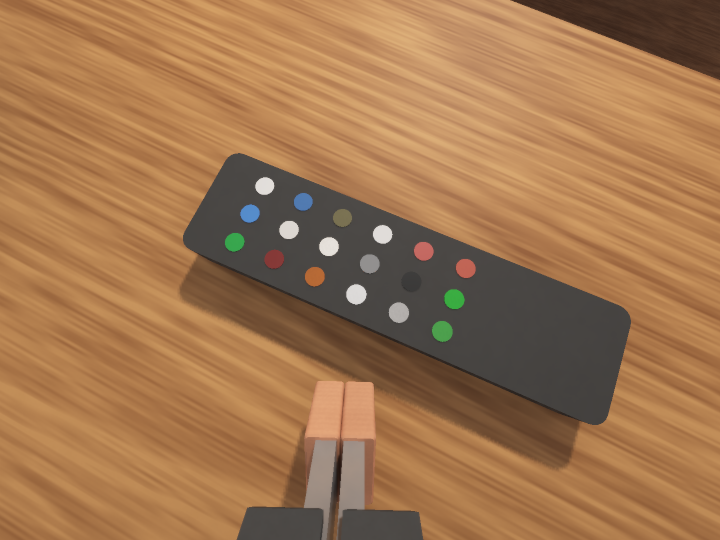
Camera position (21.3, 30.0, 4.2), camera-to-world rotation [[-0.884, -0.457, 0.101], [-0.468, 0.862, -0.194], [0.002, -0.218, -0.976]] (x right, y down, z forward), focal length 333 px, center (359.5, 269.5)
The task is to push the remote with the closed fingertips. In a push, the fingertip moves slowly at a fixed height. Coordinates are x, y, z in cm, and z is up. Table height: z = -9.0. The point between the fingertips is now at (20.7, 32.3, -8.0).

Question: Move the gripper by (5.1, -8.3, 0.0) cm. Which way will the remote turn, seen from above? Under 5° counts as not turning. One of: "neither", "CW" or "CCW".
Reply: CW

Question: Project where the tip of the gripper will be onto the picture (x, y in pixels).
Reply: (331, 157)

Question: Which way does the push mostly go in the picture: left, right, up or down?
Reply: up

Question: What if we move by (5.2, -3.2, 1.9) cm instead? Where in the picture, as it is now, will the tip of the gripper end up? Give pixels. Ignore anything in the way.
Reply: (247, 247)

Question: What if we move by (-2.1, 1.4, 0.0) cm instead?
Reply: (379, 482)
